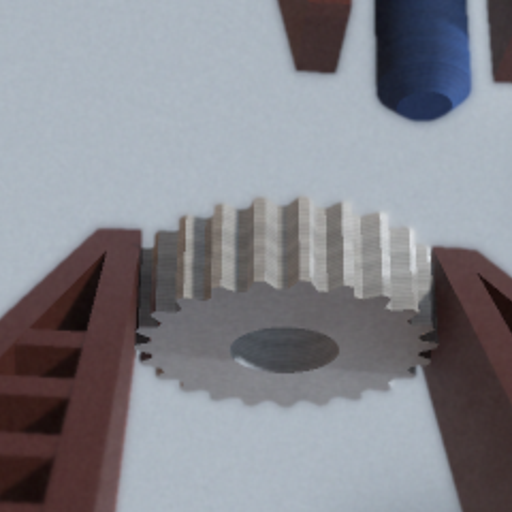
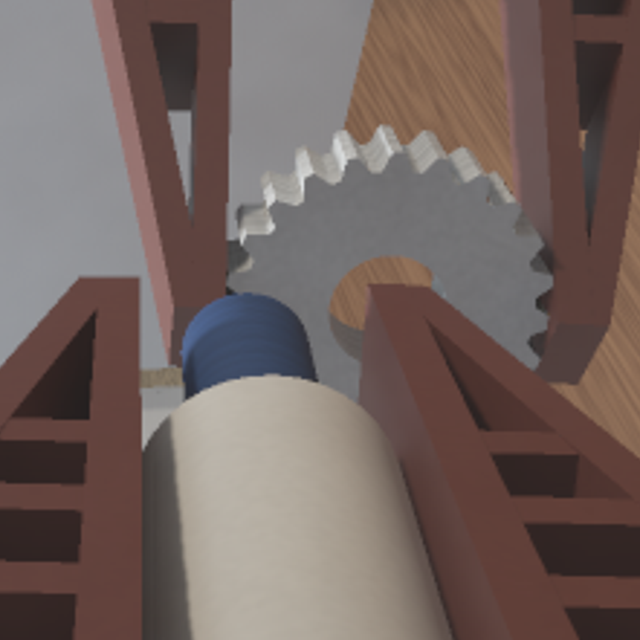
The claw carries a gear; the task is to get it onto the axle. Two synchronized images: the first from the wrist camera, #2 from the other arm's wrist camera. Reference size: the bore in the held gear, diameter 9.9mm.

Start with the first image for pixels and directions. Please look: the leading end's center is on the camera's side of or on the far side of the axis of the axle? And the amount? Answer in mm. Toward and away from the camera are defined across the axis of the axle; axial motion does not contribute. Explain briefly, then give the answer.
The first image: leading end at (284, 272), axle at (424, 107)
The second image: leading end at (388, 312), axle at (244, 343)
Let g be the gap along the axis, d the offset away from the first image's camera, and s the offset to the right in the first image
s ≈ -13.3 mm
In the first image it looks 14.2 mm out along the axis: 0.83 g + 0.56 d + 0.03 s = 14.2
In the second image it looks 0.9 mm out along the axis: 0.37 g - 0.88 d + 0.31 s = 0.9
Solving: g = 16.7 mm, d = 1.3 mm
So: 1.3 mm to the far side
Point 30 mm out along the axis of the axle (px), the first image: (436, 398)
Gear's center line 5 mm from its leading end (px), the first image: (284, 320)
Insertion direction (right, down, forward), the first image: [0.04, -0.91, 0.42]
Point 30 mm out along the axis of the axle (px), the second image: (226, 219)
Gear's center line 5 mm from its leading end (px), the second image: (380, 290)
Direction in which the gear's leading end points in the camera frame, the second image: [0.01, 0.38, -0.92]
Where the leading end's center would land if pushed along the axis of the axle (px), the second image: (416, 391)
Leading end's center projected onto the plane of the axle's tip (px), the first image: (285, 120)
